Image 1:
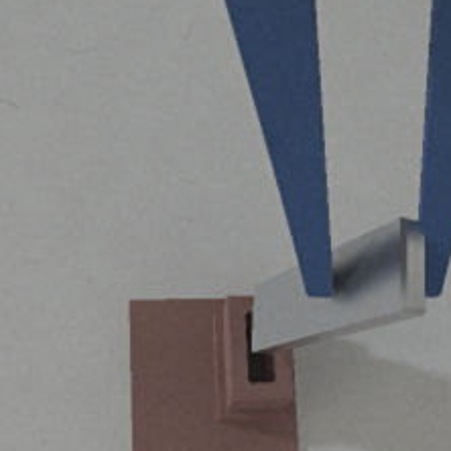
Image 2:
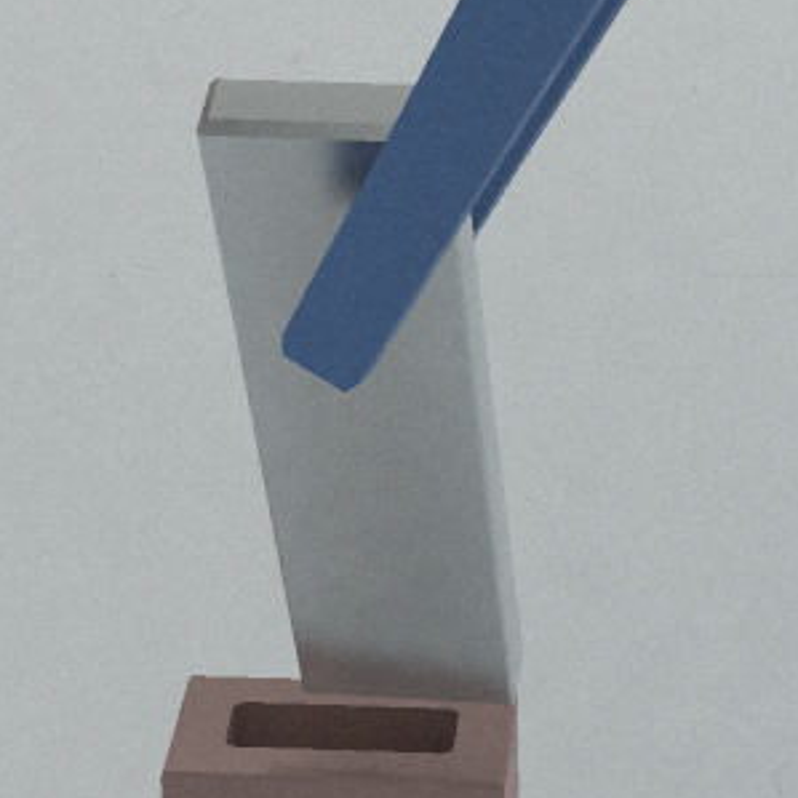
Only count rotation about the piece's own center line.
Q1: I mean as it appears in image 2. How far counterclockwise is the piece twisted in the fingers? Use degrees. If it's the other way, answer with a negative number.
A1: -1
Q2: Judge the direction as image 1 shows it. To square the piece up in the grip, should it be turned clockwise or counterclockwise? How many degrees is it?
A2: counterclockwise, 1 degree
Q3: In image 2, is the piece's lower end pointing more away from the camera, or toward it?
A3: away
